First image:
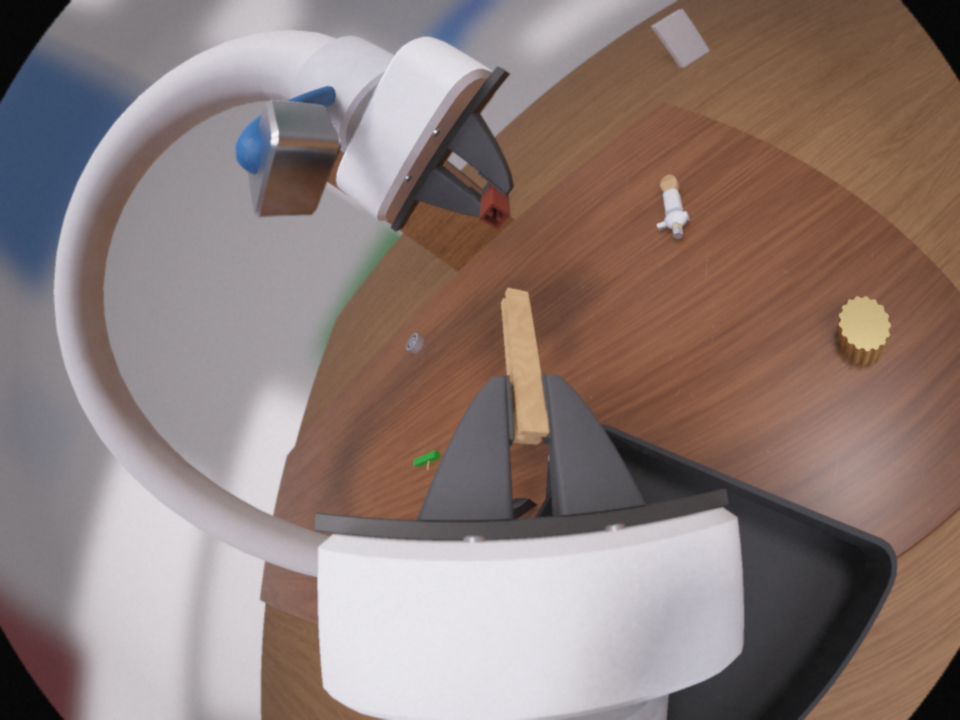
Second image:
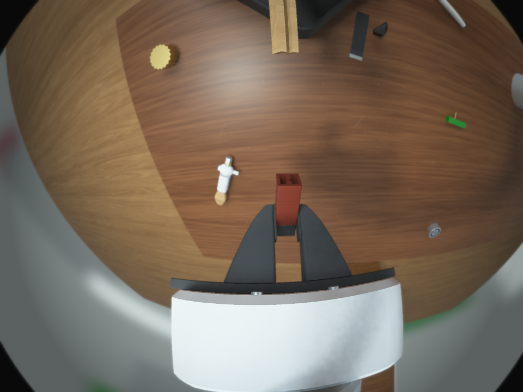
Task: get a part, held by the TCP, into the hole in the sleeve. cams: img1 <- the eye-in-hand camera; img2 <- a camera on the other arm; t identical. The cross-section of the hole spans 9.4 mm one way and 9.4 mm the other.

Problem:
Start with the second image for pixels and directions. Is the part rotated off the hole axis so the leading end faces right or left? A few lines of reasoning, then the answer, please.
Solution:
Leading end at x=285, y=53
20 mm back along its center line: x=282, y=15
If it were straight, that would be at x=285, y=14
The difference has a component of 2.5 px left
At about 2.25 px/mm, that's 2.5 / 2.25 = 1.1 mm
Its rear end leans asin(1.1 / 20) = 3° that way, so its leading end points right
So: Right
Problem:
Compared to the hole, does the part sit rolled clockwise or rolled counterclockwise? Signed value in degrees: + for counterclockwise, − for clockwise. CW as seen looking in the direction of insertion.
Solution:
+19
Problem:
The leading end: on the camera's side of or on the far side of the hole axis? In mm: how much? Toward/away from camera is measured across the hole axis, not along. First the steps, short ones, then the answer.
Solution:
The second image: leading end at x=285, y=53, hole at x=288, y=179
The first image: leading end at x=514, y=297, hole at x=494, y=216
Let g be the gap along the axis, d the offset away from the second image's camera, and s the offset to the right in the second image
s ≈ -4.2 mm
In the second image it looks 58.2 mm out along the axis: 0.85 g + 0.52 d + 0.01 s = 58.2
In the first image it looks 8.5 mm across the axis (right is positive): 0.73 d - 0.68 s = 8.5
Solving: g = 63.8 mm, d = 7.7 mm
So: Far side, 7.7 mm
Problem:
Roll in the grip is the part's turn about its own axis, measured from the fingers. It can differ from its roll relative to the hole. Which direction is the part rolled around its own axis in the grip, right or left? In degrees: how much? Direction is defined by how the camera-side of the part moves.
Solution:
Left, 16 degrees
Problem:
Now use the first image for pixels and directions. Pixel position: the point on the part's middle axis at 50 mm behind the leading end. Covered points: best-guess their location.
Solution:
x=526, y=400
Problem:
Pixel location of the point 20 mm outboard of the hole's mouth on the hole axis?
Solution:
x=494, y=236
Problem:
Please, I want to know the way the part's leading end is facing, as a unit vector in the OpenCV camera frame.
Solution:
[-0.03, -0.80, 0.60]
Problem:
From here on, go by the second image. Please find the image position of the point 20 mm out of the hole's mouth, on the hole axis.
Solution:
x=291, y=143
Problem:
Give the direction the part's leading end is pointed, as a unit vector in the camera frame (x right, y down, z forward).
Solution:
[0.06, 0.81, 0.59]
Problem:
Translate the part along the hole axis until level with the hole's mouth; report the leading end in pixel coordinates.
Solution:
x=281, y=171
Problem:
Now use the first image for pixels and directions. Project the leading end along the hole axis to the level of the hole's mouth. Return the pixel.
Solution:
x=510, y=220
